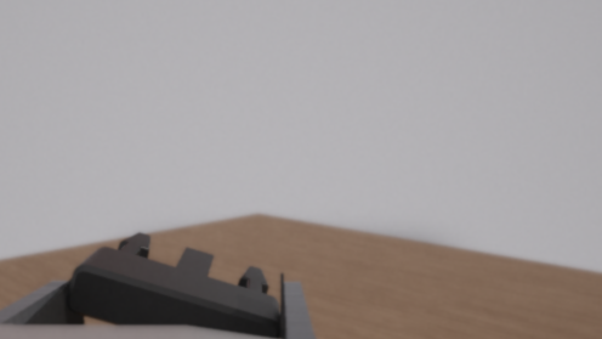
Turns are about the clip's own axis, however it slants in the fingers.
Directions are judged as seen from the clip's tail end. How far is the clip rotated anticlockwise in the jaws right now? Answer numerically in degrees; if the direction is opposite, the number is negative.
-18
